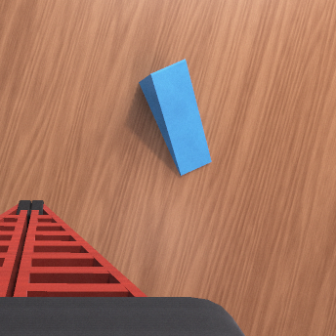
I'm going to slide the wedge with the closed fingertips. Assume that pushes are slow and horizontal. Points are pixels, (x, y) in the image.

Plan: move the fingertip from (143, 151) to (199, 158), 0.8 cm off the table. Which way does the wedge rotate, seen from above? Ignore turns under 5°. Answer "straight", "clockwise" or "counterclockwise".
counterclockwise
